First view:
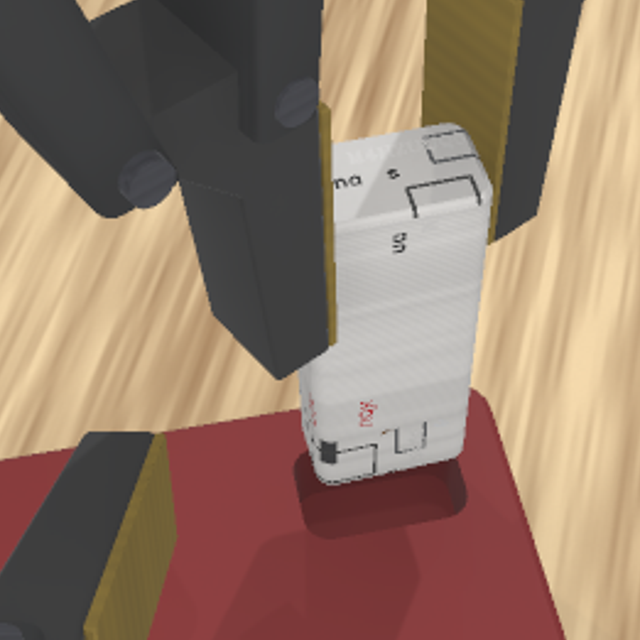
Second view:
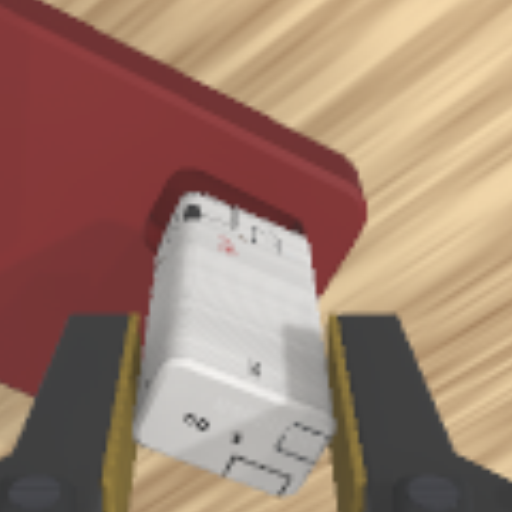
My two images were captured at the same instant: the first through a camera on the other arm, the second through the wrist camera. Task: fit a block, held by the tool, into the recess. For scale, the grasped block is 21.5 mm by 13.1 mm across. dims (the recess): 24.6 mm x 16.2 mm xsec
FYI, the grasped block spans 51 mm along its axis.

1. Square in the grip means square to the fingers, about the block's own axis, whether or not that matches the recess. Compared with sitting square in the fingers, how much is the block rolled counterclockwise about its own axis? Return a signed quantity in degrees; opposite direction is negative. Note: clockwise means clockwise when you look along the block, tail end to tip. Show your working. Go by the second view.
Across its tip, its midline runs from [174, 223] to [291, 272]
Square in the fingers, that would run from [169, 248] to [297, 248]
So it's rolled about 25° clockwise
Answer: -25
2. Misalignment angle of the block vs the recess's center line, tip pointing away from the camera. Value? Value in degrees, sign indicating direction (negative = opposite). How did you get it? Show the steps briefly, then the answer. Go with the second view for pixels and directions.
Tip at [233, 248]
50 mm back along its center line: [233, 428]
If it were straight, that would be at [233, 428]
The difference has a component of 0.1 px closer to the camera
At about 7.22 px/mm, that's 0.1 / 7.22 = 0.0 mm
Its tail end leans asin(0.0 / 50) = 0° that way
Answer: 0
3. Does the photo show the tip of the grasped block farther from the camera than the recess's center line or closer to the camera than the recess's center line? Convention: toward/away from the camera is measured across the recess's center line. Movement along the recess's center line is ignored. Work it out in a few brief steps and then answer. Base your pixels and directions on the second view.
The second view: tip at [233, 248], recess at [223, 234]
The first view: tip at [382, 437], recess at [379, 482]
Let g be the gap along the axis, d the offset away from the second view's camera, and s the offset to the right in the second view
s ≈ 1.5 mm
In the second view it looks 2.1 mm out along the axis: 0.4 g + 0.92 d - 0.01 s = 2.1
In the first view it looks 6.5 mm out along the axis: 0.54 g - 0.65 d + 0.55 s = 6.5
Solving: g = 8.7 mm, d = -1.5 mm
Answer: closer
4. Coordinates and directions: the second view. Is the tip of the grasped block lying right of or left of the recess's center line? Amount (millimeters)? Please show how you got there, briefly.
Tip at [233, 248], recess at [223, 234]
Gap along the axis ≈ 8.7 mm
Pushed straight in, it lands at [233, 226]
Its miss has a component of 9.5 px right
Scale that way ≈ 6.16 px/mm
Offset = 9.5 / 6.16 = 1.5 mm
Answer: 1.5 mm right
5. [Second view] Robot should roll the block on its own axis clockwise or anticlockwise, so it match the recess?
clockwise
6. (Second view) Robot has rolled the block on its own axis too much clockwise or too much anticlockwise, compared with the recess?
anticlockwise
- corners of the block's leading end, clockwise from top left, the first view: [305, 420], [437, 391], [460, 454], [324, 485]
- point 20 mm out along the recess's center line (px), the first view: [381, 403]
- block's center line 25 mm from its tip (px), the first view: [384, 325]
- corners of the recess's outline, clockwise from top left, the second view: [177, 158], [314, 226], [266, 305], [134, 243]
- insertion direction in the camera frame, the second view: [0.02, -0.52, 0.85]
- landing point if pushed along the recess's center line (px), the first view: [381, 470]
